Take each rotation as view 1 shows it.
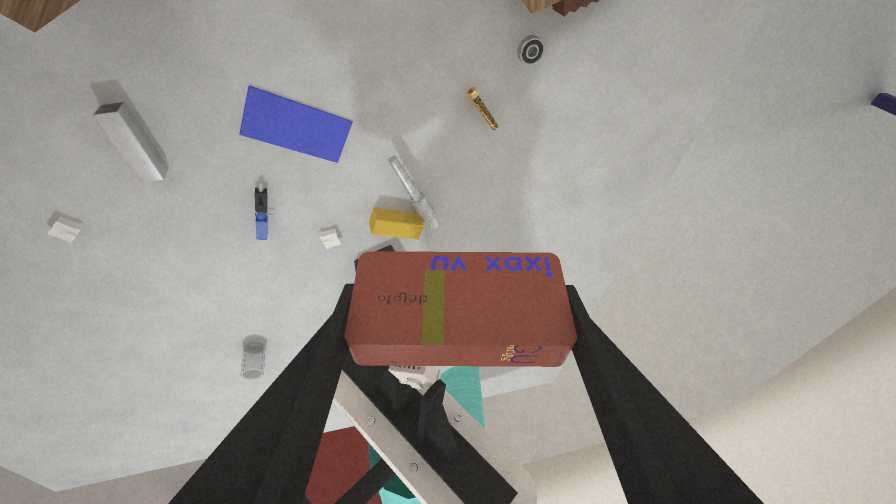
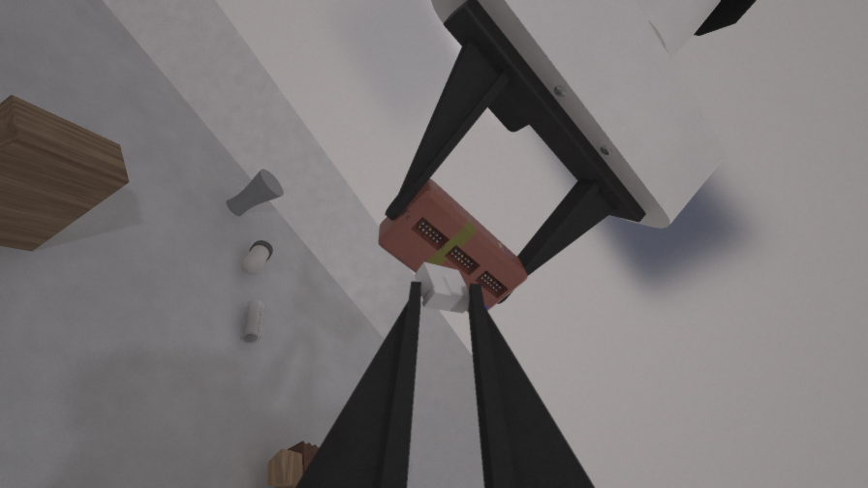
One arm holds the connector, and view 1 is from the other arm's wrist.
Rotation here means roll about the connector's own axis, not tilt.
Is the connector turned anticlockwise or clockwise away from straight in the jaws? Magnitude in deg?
32° anticlockwise
